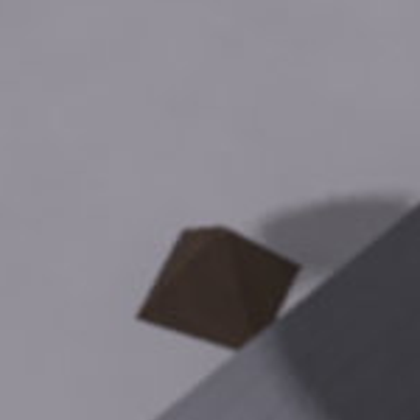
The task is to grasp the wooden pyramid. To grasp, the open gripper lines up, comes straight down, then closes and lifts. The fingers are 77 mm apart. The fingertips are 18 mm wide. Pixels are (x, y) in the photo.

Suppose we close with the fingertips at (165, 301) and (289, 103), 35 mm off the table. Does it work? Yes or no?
No
